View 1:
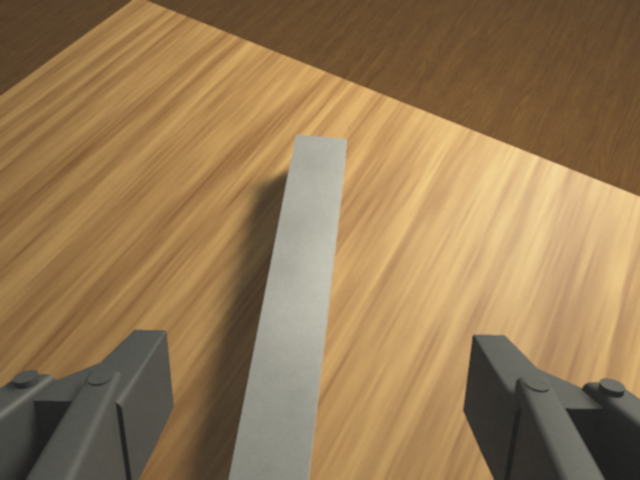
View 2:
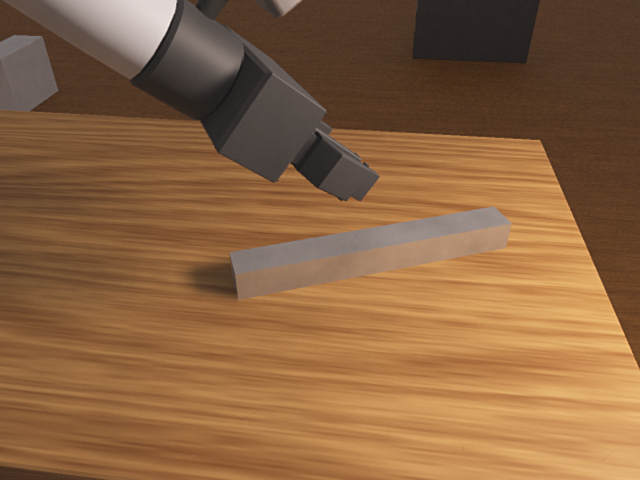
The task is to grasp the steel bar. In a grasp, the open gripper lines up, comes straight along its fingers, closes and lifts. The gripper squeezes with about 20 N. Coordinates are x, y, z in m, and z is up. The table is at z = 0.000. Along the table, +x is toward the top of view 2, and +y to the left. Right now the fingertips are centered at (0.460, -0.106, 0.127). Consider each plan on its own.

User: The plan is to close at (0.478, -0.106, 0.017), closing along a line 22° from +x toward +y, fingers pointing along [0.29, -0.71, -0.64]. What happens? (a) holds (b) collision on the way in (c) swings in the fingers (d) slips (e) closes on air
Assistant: c

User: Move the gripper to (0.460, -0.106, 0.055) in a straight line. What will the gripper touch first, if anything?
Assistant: Nothing
